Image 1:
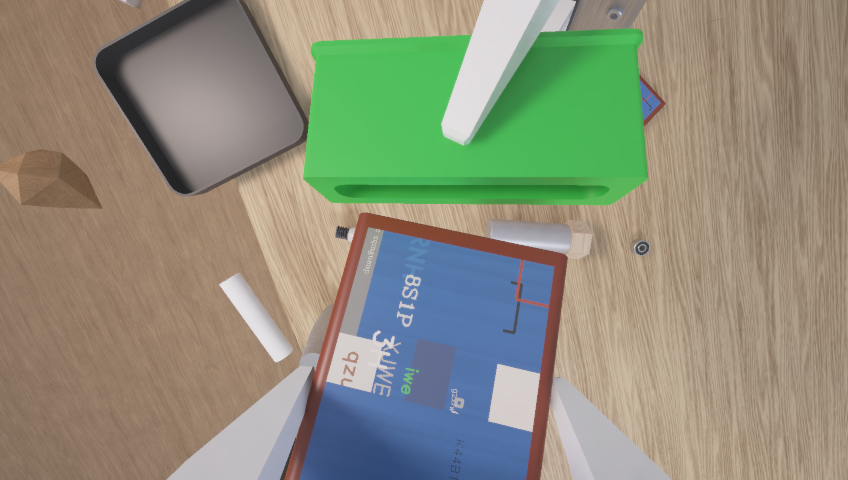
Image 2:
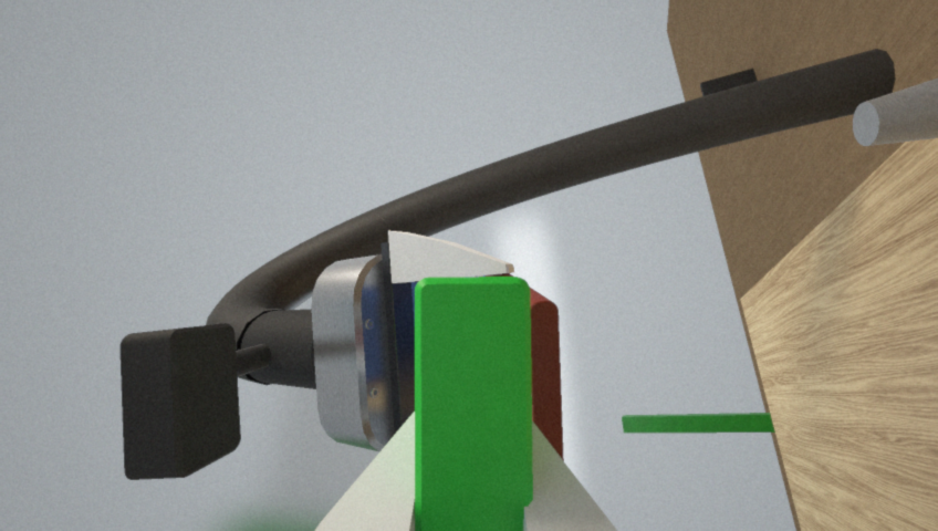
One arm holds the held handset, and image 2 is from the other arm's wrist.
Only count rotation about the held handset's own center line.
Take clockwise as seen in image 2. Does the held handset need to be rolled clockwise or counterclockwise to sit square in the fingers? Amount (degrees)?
0°
